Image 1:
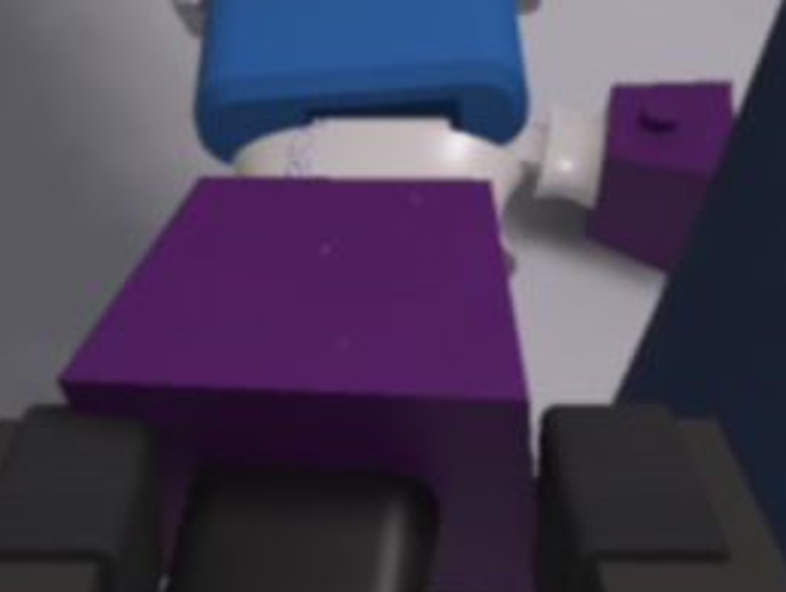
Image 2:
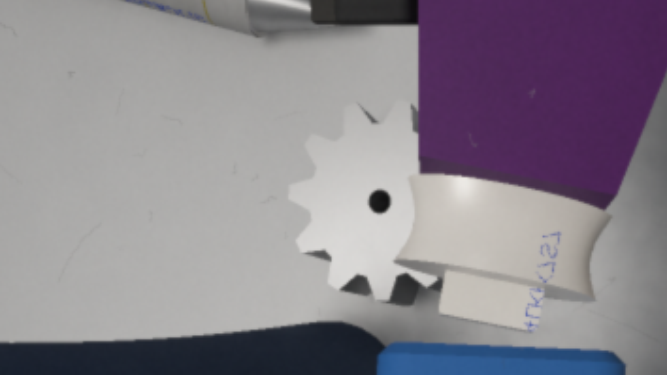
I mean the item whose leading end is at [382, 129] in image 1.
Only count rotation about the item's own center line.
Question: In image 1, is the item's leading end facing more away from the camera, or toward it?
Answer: Away
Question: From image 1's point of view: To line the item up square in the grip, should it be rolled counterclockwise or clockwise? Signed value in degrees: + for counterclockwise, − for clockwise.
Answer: -8
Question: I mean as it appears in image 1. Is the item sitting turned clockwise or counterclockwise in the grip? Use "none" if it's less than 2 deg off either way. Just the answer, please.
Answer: Counterclockwise
